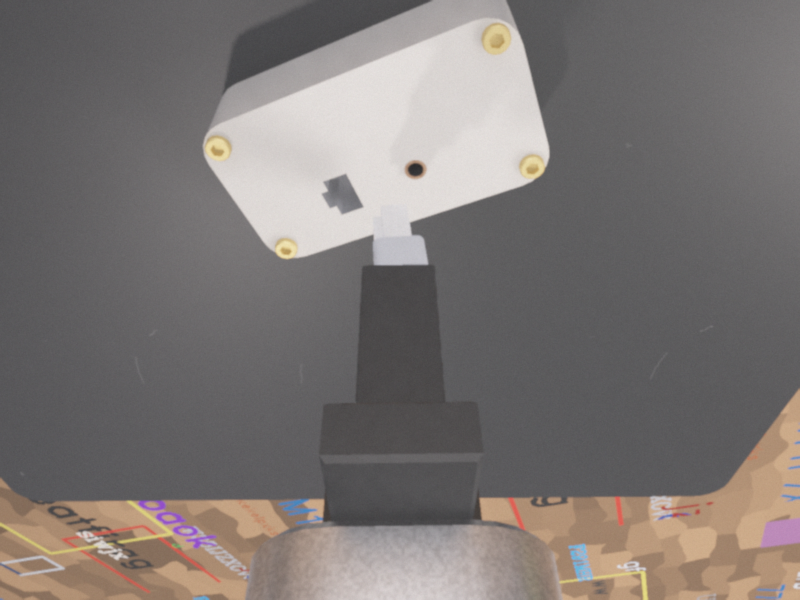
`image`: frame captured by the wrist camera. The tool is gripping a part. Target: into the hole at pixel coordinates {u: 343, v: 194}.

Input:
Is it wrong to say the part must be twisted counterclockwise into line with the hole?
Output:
No

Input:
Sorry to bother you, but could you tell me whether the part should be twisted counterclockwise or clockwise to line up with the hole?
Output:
Counterclockwise

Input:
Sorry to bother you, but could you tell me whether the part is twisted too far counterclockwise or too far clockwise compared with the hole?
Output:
Clockwise

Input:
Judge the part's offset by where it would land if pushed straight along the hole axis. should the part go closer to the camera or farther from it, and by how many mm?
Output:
farther from the camera, 2.8 mm

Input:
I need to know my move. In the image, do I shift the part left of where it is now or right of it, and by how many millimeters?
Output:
Left of it, 14.0 mm

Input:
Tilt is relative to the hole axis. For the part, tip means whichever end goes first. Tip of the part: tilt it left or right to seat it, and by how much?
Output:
Right by 4°
